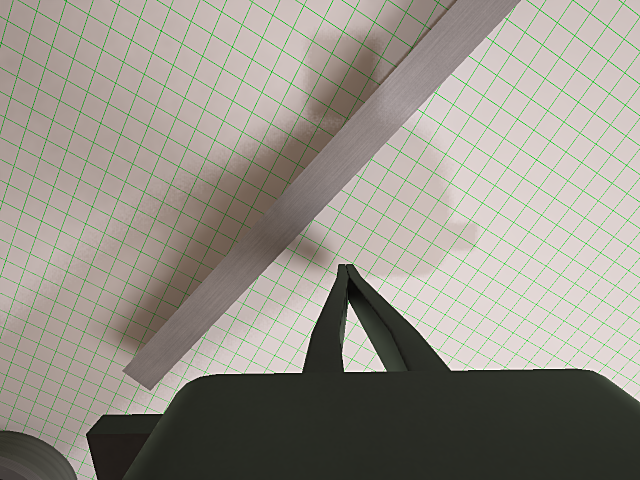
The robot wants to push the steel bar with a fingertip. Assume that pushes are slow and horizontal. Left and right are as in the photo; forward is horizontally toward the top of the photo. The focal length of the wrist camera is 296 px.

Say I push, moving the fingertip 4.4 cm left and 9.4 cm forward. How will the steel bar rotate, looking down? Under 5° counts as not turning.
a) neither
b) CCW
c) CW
b

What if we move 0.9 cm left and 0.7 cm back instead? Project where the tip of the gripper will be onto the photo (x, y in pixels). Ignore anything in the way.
[329, 287]
